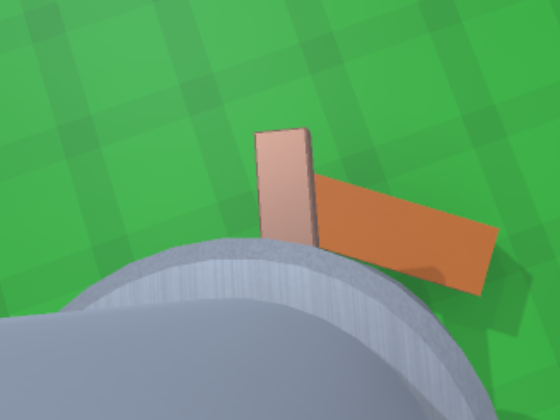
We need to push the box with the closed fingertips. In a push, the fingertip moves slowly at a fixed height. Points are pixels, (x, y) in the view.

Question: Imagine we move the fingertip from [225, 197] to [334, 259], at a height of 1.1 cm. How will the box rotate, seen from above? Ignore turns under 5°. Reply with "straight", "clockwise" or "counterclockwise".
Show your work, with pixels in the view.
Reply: In the view, it goes mostly right.
The center of mass is at [394, 236].
The push's line passes below the center of mass.
Pushing right, below the center of mass, turns it counterclockwise.
Answer: counterclockwise
